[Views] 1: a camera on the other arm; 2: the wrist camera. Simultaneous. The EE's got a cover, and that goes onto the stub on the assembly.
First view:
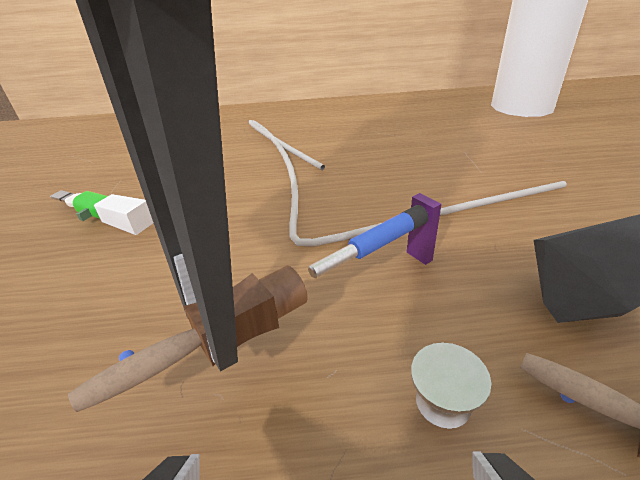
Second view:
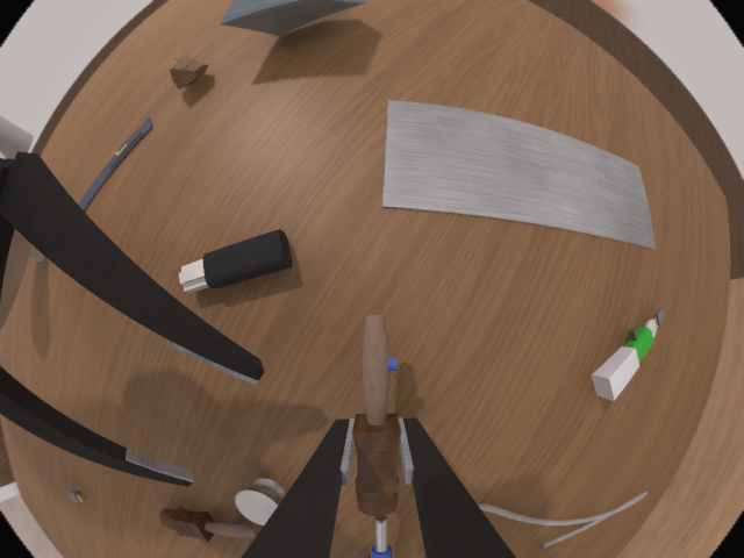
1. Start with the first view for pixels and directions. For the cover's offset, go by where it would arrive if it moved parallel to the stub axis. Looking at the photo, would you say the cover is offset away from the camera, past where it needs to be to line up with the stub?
No
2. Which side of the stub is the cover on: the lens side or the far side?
the lens side
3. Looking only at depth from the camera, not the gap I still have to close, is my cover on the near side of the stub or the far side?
It's on the near side.
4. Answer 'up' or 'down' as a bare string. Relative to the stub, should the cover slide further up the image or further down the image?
up
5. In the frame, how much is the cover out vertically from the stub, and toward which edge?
1.1 mm, toward the bottom edge
